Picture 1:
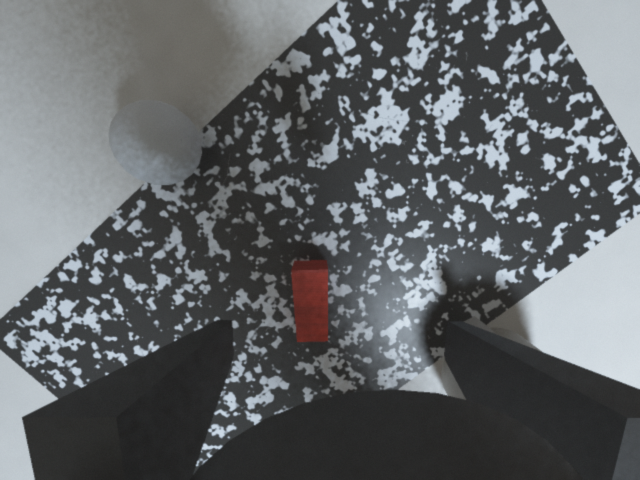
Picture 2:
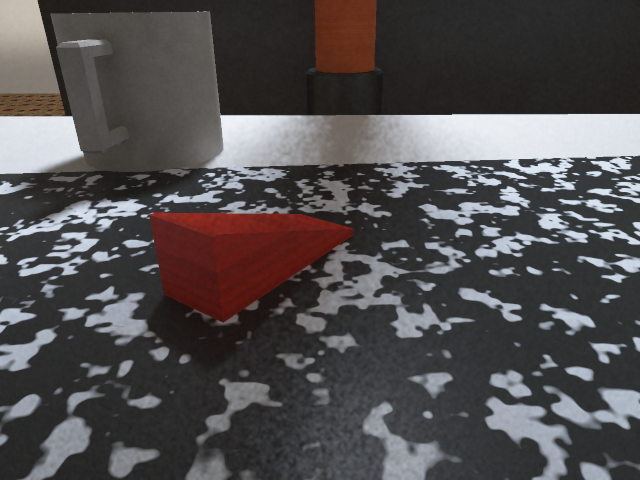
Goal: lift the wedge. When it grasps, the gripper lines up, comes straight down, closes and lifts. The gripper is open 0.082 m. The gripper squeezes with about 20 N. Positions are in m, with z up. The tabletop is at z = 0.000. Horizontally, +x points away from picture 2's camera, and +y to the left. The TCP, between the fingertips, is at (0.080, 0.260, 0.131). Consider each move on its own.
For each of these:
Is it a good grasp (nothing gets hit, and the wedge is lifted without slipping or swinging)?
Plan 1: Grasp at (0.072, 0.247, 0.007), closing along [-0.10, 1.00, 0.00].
No
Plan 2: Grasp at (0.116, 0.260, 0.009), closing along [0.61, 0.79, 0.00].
No
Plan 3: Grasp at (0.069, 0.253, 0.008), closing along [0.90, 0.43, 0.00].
No
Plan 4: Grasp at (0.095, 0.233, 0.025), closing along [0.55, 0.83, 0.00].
No
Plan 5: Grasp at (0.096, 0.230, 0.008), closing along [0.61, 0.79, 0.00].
Yes
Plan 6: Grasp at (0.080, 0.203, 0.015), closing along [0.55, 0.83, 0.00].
No
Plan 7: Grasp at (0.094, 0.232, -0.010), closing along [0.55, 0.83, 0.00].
No
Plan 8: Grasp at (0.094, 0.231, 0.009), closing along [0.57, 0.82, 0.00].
Yes
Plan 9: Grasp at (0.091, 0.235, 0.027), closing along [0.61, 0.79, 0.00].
No
